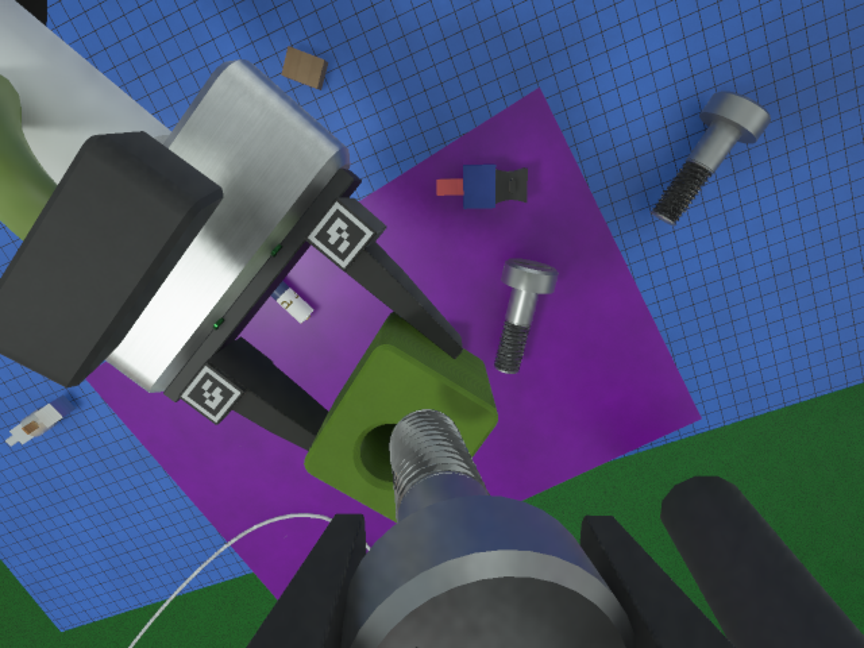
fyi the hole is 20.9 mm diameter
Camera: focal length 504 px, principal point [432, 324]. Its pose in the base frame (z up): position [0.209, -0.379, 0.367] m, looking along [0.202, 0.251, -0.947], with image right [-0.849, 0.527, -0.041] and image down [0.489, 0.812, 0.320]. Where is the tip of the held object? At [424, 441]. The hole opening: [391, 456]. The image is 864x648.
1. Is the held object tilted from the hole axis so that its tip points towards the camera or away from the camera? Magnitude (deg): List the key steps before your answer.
Tip at [424, 441]
50 mm back along its center line: [455, 552]
If it were straight, that would be at [416, 573]
The difference has a component of 23.5 px towards the camera
At about 4.8 px/mm, that's 23.5 / 4.8 = 4.9 mm
Its rear end leans asin(4.9 / 50) = 6° that way, so its tip points away from the camera
Final answer: Away, 6 degrees

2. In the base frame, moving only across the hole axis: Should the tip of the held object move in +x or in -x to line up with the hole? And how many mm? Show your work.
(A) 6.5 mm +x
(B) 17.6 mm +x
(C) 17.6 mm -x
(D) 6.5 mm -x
Move right ≈ -9.2 mm, along [-0.78, 0.63, -0.02]
Move away from the camera ≈ 16.5 mm, along [0.63, 0.77, 0.08]
x: -9.2 × -0.78 + 16.5 × 0.63 = 17.6 mm
Final answer: B

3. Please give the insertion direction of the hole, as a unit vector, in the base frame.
[0.06, 0.05, -1.00]

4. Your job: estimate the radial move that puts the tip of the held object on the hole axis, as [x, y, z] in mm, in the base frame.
[17.5, 7.0, 1.5]

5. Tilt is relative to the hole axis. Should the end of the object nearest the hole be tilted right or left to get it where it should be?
right

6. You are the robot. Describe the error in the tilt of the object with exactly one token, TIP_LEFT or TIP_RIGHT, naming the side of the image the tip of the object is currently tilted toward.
TIP_LEFT

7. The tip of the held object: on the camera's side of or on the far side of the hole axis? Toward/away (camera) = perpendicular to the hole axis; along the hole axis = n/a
Camera's side

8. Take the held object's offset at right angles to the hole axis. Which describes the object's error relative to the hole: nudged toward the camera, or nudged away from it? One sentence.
It's nudged toward the camera.

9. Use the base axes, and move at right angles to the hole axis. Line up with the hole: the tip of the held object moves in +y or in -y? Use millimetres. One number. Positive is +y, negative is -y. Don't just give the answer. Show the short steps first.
Move right ≈ -9.2 mm, along [-0.78, 0.63, -0.02]
Move away from the camera ≈ 16.5 mm, along [0.63, 0.77, 0.08]
y: -9.2 × 0.63 + 16.5 × 0.77 = 6.9 mm
Final answer: +6.9

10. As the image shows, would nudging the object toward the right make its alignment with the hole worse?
Yes

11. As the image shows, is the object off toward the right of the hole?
Yes
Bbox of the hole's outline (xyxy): [359, 426, 424, 485]
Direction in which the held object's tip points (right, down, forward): [-0.12, -0.16, 0.98]
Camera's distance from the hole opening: 16.7 cm
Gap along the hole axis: 19.5 mm
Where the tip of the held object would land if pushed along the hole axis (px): [426, 412]
